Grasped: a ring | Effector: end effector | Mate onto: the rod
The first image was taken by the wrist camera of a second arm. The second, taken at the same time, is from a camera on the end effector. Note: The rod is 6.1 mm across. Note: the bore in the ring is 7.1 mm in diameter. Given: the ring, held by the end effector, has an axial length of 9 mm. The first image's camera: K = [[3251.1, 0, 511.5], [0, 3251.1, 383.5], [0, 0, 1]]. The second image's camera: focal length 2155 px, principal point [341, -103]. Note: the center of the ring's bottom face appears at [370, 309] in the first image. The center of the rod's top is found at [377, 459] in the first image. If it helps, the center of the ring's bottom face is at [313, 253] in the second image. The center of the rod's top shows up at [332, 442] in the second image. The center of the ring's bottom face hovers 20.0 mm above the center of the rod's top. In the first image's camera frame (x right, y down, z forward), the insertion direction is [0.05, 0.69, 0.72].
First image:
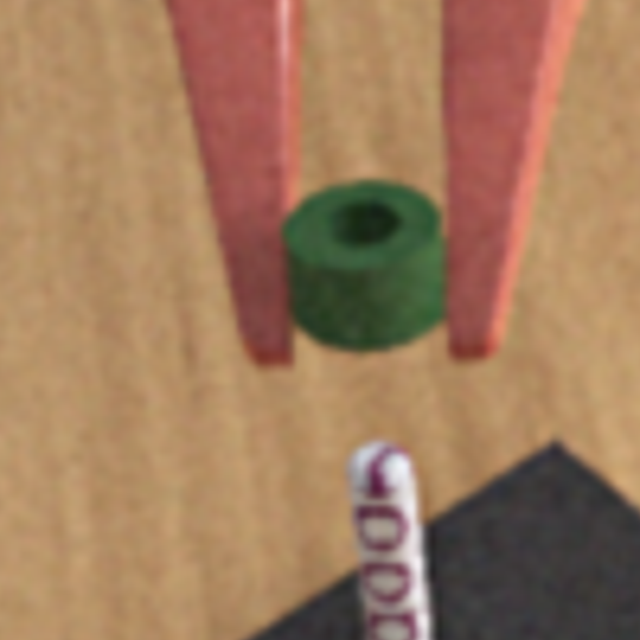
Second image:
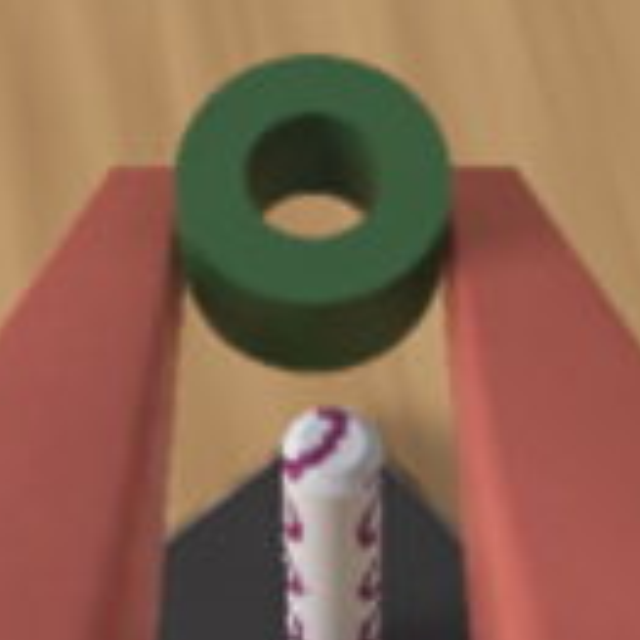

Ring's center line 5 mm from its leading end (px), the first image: [366, 263]
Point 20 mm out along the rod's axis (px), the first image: [360, 309]
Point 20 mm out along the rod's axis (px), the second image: [331, 253]
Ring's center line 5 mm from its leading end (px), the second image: [313, 211]
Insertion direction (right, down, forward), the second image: [0.00, 0.70, 0.72]
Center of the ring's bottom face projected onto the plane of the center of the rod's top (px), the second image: [316, 442]
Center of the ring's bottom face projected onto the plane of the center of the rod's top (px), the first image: [387, 458]
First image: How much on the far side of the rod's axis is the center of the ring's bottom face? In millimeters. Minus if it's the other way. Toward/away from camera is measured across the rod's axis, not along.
-0.1
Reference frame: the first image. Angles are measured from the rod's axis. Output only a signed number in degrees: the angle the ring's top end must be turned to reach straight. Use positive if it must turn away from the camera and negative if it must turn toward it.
-9.3
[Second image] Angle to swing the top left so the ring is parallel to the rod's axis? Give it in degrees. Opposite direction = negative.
0.5
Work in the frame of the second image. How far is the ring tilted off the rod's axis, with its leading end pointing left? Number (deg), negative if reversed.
0.5
